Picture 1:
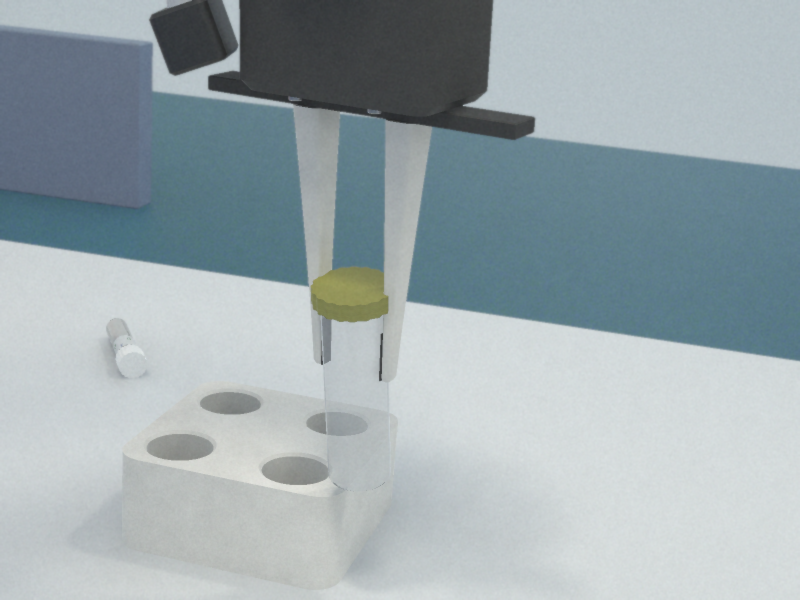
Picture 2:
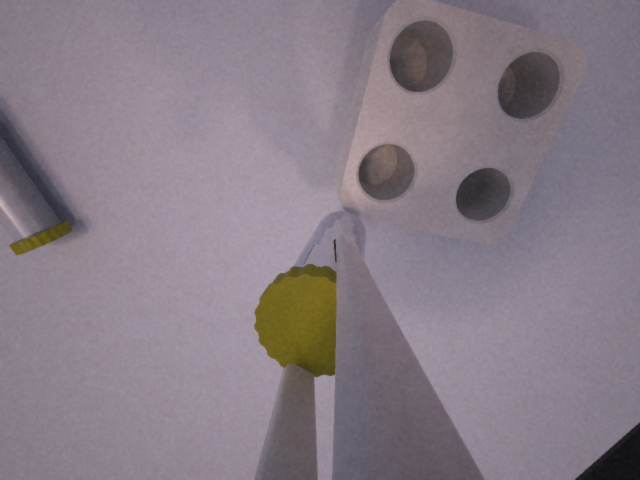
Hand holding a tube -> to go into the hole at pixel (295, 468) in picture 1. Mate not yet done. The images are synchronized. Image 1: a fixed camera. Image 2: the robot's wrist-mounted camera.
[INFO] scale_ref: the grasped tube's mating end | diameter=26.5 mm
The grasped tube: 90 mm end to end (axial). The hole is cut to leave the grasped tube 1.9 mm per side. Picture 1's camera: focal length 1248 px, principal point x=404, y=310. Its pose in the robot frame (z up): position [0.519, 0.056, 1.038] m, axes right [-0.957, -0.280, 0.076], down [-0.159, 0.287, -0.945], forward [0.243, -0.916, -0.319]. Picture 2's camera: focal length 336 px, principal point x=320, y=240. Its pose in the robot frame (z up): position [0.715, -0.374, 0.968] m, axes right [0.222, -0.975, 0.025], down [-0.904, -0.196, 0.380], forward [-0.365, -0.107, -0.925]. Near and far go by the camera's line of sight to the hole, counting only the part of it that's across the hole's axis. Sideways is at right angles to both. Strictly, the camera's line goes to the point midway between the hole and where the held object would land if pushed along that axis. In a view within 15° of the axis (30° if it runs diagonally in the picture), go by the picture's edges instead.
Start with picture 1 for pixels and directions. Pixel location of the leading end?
x=359, y=474
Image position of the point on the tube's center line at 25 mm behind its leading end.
x=357, y=425
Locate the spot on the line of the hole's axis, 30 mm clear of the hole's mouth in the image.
x=299, y=406
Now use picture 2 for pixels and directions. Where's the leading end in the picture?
x=341, y=235
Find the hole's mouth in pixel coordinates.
x=386, y=173
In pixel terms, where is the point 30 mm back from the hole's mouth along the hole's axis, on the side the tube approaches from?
x=400, y=186
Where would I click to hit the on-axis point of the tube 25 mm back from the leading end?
x=336, y=250
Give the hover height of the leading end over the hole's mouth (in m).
0.0123
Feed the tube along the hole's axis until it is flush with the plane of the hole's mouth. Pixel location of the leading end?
x=339, y=227
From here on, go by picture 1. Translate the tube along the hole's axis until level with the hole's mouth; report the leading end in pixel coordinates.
x=357, y=500
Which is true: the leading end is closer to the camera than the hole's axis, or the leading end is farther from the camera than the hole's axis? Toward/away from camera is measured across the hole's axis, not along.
closer
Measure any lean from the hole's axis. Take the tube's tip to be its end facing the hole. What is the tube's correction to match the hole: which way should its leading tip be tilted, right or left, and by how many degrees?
Left, 5.2 degrees
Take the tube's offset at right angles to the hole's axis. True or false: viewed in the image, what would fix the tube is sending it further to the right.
False
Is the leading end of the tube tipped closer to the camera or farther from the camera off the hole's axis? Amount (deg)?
10.0 deg farther
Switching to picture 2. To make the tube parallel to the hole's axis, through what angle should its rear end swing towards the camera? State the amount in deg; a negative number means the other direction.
-8.9
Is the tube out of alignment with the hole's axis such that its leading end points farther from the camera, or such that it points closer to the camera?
farther
